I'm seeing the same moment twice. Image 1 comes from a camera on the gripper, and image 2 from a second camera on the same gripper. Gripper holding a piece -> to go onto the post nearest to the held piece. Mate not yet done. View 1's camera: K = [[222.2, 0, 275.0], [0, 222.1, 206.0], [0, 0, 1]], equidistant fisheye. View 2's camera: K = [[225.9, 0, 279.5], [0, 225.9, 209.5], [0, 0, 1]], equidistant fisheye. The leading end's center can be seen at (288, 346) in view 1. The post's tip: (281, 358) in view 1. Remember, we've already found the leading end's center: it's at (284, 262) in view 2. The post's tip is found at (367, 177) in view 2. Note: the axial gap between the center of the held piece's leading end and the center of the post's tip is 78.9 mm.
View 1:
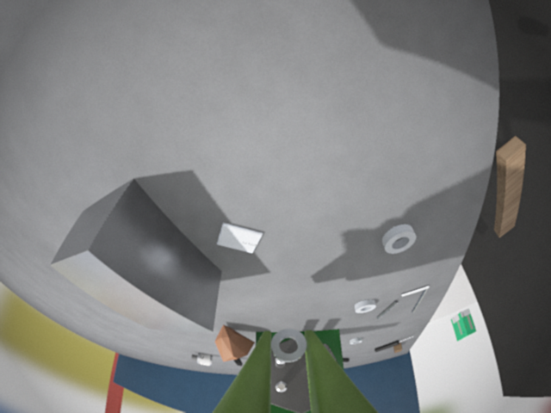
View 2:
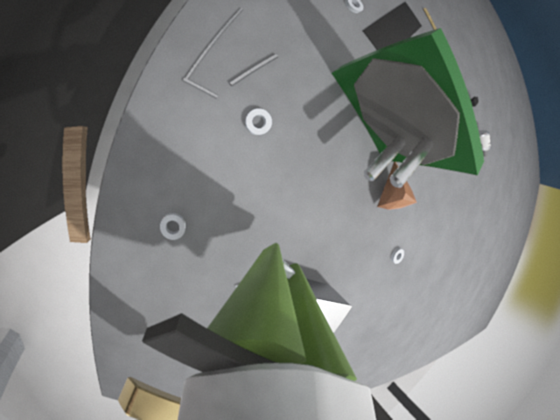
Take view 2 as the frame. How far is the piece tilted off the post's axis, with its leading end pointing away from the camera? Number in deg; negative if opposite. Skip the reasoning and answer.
0
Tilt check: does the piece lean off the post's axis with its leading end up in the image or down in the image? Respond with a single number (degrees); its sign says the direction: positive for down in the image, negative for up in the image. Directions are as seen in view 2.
0
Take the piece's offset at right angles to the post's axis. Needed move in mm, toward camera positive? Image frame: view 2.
-4.3 mm
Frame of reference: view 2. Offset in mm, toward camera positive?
4.3 mm
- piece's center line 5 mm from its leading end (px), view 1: (288, 344)
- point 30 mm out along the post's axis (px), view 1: (282, 353)
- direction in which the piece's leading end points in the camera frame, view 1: [0.00, 0.73, 0.68]
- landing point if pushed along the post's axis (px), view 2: (369, 176)
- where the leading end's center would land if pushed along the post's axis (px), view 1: (283, 363)
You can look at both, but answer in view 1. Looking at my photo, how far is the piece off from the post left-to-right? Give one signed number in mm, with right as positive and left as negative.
+1.9 mm
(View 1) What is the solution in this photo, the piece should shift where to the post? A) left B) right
A
